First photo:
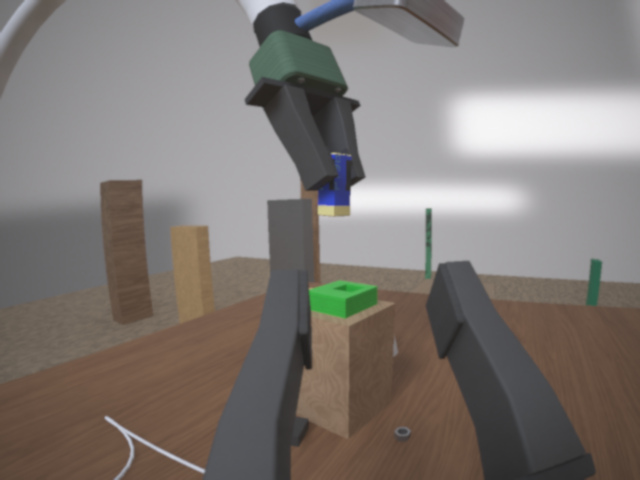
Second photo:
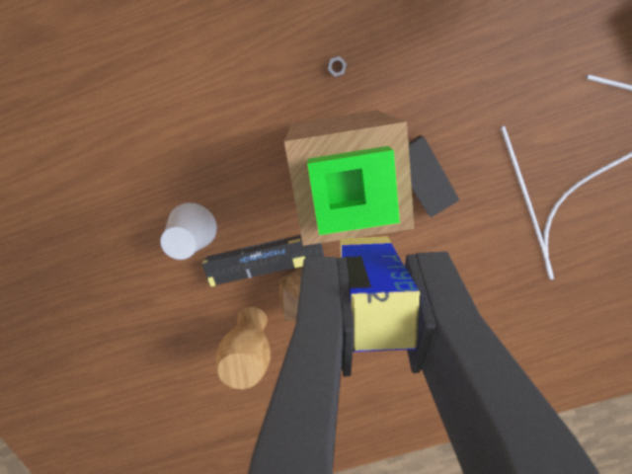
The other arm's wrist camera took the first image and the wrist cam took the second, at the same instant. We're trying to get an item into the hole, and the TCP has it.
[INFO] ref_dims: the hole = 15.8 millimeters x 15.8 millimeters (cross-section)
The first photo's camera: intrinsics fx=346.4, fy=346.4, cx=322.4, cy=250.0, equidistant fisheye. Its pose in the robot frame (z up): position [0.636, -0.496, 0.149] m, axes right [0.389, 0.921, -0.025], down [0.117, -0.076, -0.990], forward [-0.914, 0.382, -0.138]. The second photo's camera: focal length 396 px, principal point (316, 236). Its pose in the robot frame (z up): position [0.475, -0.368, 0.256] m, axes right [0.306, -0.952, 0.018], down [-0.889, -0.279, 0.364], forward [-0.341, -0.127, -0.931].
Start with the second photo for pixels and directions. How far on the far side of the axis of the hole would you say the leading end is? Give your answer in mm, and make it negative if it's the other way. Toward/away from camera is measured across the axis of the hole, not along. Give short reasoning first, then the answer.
The second photo: leading end at (363, 258), hole at (345, 189)
The first photo: leading end at (334, 215), hole at (348, 288)
Let g be the gap along the axis, d the offset away from the second photo's camera, and s the offset to the right in the second photo
s ≈ -1.8 mm
In the second photo it looks 23.0 mm out along the axis: 0.27 g + 0.96 d + 0.02 s = 23.0
In the first photo it looks 47.1 mm out along the axis: 0.97 g + 0.11 d - 0.22 s = 47.1
Solving: g = 46.9 mm, d = 10.8 mm
Answer: +10.8
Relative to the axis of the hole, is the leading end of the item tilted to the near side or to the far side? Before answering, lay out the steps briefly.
Leading end at (363, 258)
30 mm back along its center line: (378, 303)
If it were straight, that would be at (379, 308)
The difference has a component of 5.2 px to the near side
At about 3.43 px/mm, that's 5.2 / 3.43 = 1.5 mm
Its rear end leans asin(1.5 / 30) = 3° that way, so its leading end points to the far side
Answer: Far side
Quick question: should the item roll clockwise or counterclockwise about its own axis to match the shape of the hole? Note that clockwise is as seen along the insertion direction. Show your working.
Across its leading end, its midline runs from (342, 259) to (385, 258)
Matched to the hole, that would run from (342, 262) to (385, 255)
So it's rolled about 6° clockwise
Answer: Counterclockwise
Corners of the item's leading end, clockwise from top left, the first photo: (319, 215), (334, 214), (348, 216), (334, 216)
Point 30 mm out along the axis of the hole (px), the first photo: (348, 242)
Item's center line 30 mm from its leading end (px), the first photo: (334, 169)
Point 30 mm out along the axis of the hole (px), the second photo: (353, 210)
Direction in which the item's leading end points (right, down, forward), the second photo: [-0.01, -0.32, 0.95]
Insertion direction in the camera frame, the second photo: [-0.02, -0.36, 0.93]
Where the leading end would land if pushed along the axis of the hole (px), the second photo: (349, 213)
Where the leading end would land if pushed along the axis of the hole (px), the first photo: (335, 285)
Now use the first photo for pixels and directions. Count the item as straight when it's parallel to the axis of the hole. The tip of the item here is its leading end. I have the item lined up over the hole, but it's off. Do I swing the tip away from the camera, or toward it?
Toward the camera.
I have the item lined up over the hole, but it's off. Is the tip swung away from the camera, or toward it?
Away from the camera.
